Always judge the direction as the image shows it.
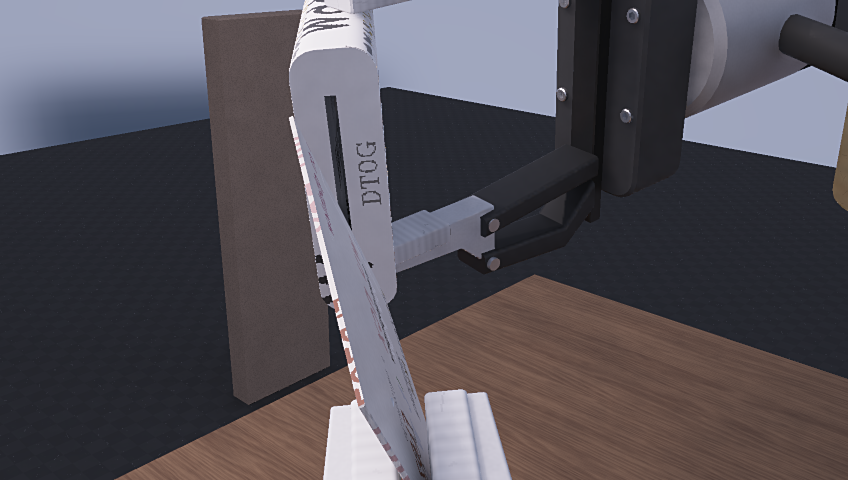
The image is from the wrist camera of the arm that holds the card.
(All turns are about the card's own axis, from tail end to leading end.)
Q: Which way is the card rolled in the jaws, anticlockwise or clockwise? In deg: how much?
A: 16.5° anticlockwise
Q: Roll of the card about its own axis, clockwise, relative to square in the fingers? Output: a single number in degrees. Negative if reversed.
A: -16.5
